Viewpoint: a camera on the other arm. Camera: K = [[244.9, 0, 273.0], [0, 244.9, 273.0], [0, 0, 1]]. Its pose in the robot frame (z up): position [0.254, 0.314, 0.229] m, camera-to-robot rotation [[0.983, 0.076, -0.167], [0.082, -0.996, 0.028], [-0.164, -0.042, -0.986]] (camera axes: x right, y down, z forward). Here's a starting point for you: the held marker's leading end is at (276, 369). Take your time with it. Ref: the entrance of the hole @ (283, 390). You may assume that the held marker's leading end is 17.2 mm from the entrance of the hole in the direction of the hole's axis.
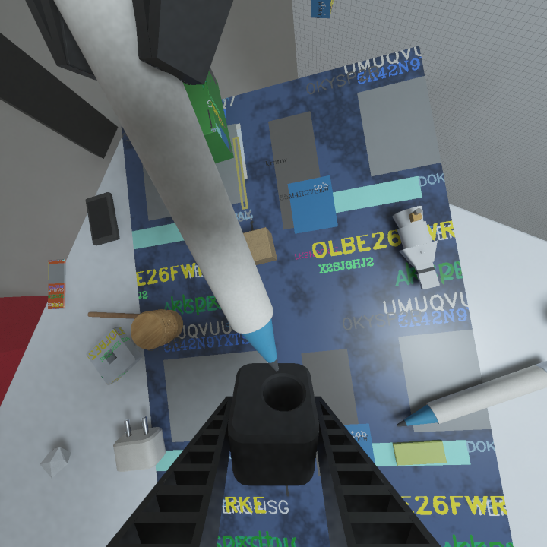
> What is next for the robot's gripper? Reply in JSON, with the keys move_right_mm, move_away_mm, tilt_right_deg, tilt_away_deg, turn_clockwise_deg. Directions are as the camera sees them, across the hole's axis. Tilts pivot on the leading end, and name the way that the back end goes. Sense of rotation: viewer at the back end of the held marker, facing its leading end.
{"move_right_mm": 2.9, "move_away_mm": 4.3, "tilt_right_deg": 17, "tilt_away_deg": 8, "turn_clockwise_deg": 0}
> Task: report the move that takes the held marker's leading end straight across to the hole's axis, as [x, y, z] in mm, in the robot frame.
[2.3, 2.1, -4.2]
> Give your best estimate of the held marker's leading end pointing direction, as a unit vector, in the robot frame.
[0.27, -0.77, -0.58]
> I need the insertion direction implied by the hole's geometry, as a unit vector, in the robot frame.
[0.00, -0.90, -0.45]
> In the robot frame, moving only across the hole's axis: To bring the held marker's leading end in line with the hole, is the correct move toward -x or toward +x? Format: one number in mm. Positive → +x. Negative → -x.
+2.3
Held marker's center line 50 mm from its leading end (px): (229, 268)
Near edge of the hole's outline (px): (283, 409)
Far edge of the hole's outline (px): (283, 374)
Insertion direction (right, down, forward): [0.00, 0.91, 0.41]
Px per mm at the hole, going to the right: 2.2
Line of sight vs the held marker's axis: 40°
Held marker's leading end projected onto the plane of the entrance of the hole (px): (276, 399)
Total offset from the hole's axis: 5.2 mm
